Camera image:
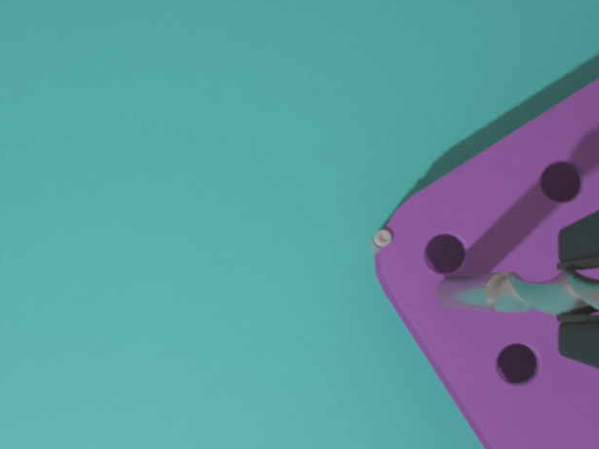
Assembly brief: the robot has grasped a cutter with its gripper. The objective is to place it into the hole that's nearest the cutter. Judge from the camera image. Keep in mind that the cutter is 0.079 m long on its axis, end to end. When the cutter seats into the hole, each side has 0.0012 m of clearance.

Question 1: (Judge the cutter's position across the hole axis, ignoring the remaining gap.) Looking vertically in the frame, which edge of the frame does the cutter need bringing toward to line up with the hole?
The top edge
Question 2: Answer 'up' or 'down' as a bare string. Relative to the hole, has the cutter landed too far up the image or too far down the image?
down
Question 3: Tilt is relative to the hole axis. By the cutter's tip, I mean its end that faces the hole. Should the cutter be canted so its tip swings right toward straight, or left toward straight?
Right
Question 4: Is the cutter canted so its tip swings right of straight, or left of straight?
Left
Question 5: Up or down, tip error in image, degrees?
Up 1.7°
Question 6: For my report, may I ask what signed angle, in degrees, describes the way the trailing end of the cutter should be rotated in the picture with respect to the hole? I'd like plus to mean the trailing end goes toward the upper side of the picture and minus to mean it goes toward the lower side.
+1.7°
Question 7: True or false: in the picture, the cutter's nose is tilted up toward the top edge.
True
